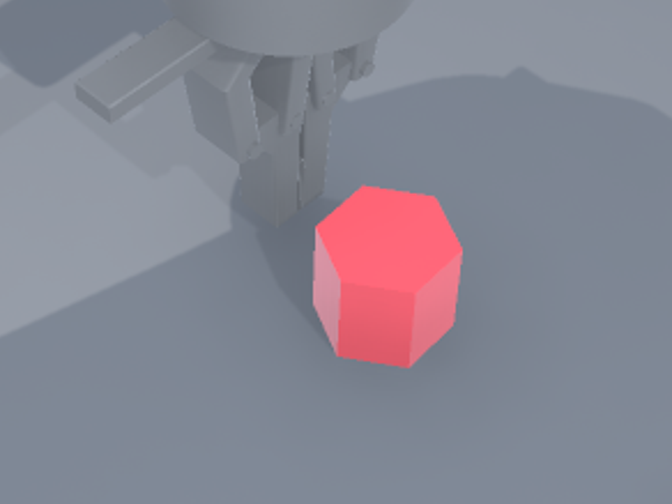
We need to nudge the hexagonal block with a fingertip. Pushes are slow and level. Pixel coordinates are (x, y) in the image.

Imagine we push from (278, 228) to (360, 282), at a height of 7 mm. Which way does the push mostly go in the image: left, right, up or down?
right

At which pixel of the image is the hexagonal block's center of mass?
(385, 276)

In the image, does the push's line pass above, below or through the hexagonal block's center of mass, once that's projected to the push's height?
Through it

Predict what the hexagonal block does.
It slides along with almost no turn.
